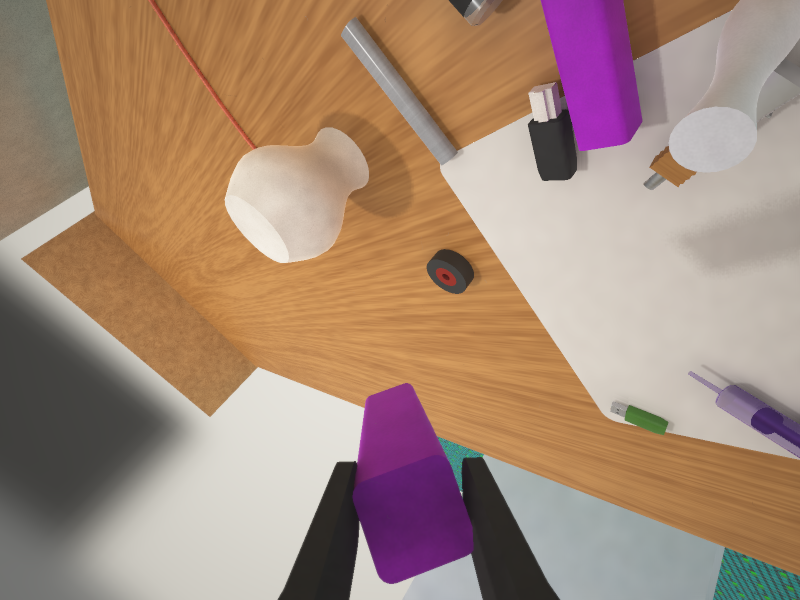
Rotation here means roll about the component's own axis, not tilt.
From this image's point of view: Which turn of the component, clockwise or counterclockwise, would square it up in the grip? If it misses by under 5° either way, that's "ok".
Clockwise
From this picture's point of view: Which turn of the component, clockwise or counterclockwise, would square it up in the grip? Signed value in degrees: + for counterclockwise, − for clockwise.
-17
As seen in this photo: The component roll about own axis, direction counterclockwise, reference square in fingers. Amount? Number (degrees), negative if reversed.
17
